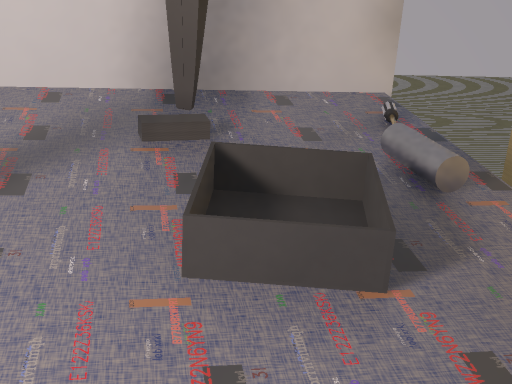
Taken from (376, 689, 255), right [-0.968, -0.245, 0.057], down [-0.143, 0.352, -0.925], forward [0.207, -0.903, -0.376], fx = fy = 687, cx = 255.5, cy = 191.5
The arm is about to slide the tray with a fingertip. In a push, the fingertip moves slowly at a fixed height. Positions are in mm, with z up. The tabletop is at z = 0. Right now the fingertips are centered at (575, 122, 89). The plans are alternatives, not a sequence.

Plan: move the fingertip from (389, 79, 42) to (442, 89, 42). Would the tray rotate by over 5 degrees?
Yes

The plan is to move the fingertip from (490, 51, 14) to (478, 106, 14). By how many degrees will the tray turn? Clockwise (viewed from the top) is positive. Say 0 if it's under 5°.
0

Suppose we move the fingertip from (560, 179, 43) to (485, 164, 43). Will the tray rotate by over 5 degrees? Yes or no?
No

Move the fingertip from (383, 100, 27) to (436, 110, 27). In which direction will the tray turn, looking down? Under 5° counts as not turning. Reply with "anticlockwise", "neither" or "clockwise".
anticlockwise

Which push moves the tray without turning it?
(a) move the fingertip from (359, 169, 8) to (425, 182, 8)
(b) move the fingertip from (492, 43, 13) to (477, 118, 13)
(b)

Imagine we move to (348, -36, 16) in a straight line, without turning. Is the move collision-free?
No.

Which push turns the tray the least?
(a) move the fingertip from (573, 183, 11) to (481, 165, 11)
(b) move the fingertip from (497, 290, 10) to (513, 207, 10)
(a)
